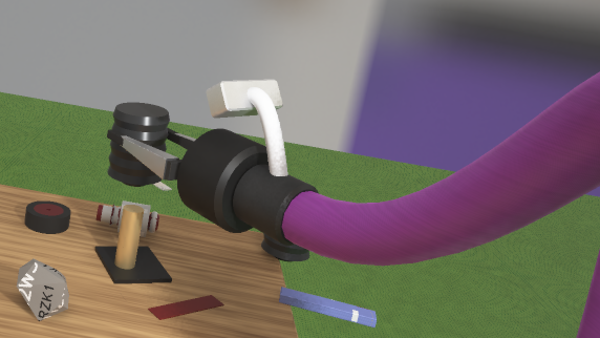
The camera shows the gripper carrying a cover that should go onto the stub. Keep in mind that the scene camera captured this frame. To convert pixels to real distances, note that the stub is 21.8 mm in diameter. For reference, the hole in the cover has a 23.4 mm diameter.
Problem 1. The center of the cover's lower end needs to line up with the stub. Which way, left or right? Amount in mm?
3.7 mm right

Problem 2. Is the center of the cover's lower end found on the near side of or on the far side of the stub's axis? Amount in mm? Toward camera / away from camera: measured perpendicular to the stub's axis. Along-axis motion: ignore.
Hard to tell from this view: probably between 5.0 mm to the near side and 7.0 mm to the far side. A closer look or another angle would help.
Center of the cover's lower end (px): [134, 181]
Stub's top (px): [133, 208]
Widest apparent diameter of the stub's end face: 21 px
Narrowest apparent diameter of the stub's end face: 8 px
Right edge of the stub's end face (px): [144, 210]
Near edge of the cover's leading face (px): [133, 186]
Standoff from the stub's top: 27.2 mm
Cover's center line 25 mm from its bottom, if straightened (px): [138, 158]
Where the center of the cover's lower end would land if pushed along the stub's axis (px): [130, 206]
